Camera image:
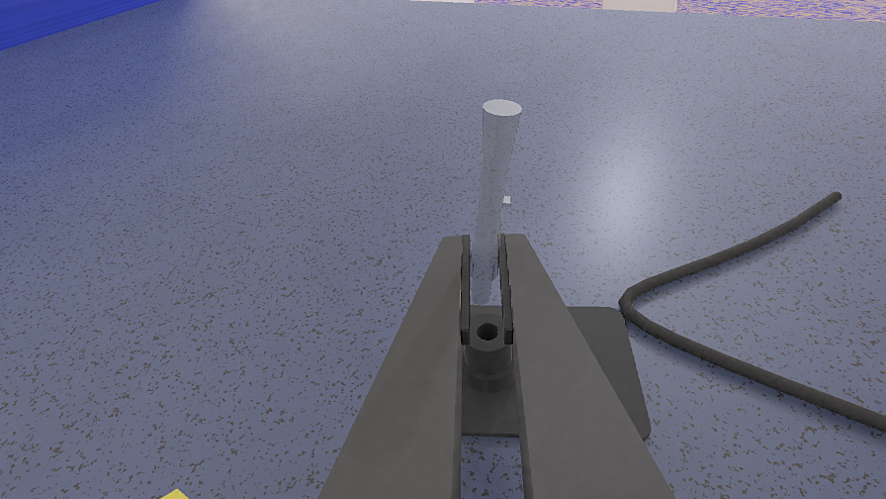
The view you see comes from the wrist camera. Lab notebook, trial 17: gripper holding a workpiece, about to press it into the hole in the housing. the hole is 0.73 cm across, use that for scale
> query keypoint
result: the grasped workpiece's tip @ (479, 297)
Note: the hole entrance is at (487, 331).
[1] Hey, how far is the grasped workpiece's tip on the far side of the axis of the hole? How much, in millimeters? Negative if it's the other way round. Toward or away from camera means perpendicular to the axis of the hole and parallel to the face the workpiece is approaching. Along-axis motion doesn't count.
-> 4
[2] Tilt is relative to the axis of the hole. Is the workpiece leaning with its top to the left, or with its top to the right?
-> Top to the right
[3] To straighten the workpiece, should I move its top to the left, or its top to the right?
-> Top to the left
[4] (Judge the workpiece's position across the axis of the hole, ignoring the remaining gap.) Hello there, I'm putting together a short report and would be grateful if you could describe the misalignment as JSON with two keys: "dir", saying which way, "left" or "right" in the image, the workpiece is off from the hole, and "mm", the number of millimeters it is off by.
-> {"dir": "left", "mm": 2}
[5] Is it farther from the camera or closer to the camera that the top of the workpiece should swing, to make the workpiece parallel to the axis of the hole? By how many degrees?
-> closer, 0.2 degrees
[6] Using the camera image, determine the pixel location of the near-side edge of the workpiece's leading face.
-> (480, 305)
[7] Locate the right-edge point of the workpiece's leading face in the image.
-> (490, 298)
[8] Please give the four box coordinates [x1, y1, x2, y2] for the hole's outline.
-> [476, 323, 498, 339]
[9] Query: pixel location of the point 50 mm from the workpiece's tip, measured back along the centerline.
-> (495, 164)
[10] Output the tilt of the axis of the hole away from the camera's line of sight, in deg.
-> 40.9 degrees
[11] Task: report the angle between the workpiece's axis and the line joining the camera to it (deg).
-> 45.3 degrees
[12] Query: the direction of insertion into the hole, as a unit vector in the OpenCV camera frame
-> [0.08, 0.77, 0.64]
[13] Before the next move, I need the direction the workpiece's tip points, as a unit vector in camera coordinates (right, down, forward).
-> [-0.04, 0.77, 0.64]
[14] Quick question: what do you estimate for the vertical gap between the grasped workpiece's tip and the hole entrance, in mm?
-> 12 mm
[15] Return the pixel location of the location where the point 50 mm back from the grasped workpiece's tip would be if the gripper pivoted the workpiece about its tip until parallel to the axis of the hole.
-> (474, 164)
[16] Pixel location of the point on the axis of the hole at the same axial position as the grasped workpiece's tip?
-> (486, 307)
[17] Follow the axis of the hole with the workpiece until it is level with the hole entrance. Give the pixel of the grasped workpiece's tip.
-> (480, 322)
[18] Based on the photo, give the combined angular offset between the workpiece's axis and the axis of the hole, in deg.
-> 6.5 degrees
